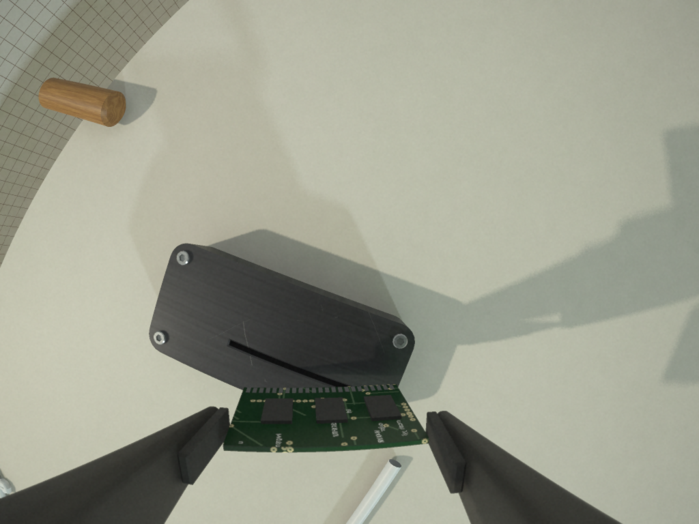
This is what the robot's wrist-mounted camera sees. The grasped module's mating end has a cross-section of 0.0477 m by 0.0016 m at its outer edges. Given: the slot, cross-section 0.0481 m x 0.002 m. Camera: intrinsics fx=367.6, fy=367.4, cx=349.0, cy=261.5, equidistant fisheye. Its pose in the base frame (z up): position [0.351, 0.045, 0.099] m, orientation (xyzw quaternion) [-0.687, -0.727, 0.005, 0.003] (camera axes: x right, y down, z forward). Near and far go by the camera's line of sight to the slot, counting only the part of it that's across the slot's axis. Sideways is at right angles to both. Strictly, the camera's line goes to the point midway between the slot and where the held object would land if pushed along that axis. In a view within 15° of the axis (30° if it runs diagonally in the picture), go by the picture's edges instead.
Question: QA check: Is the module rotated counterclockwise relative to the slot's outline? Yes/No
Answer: Yes

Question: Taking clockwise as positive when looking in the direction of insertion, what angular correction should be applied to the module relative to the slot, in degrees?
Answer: 20°

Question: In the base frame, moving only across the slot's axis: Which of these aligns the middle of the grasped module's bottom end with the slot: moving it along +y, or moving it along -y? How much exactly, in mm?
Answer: -y, 10 mm

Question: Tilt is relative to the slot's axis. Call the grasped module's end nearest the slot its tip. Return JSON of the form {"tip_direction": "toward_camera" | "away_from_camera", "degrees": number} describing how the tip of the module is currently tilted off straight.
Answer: {"tip_direction": "toward_camera", "degrees": 2}

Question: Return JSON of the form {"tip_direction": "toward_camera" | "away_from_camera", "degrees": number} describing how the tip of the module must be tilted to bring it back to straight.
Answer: {"tip_direction": "away_from_camera", "degrees": 2}

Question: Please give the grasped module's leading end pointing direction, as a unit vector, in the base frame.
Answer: [-0.08, -0.12, -0.99]

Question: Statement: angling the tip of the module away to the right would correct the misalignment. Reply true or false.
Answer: true

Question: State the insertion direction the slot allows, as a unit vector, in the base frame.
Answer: [0.00, 0.00, -1.00]

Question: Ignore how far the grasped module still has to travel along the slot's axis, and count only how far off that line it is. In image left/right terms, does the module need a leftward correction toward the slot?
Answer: Yes

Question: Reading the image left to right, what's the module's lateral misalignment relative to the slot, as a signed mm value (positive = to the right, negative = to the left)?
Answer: +10 mm

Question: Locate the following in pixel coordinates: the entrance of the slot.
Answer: x=293, y=369

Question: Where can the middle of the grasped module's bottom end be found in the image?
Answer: x=320, y=389

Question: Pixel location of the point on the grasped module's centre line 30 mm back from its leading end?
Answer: x=326, y=440

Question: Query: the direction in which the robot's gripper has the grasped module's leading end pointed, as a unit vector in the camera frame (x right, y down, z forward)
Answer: [-0.12, -0.08, 0.99]

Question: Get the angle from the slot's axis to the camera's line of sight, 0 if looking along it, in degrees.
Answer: 18°

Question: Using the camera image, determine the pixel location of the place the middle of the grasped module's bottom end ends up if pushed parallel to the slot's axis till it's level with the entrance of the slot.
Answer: x=323, y=379

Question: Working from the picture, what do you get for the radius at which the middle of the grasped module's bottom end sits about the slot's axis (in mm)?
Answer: 10 mm
